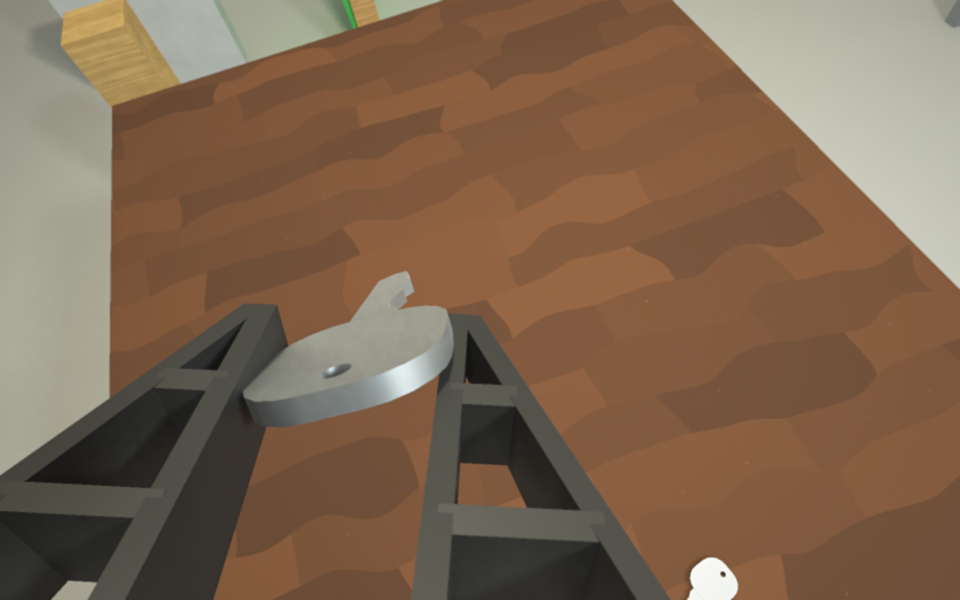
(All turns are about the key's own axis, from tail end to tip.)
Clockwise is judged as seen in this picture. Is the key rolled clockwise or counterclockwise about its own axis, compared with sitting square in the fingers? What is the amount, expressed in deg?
counterclockwise, 18 degrees
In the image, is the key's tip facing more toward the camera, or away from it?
away
